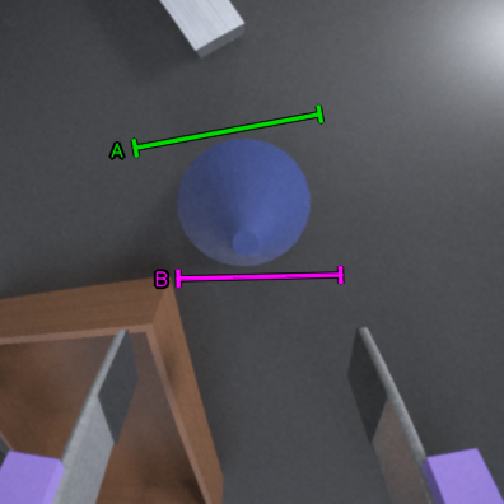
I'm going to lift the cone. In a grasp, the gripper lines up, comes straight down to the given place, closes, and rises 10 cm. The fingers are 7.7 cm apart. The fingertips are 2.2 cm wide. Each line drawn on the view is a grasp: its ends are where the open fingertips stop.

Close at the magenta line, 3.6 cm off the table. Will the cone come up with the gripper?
No
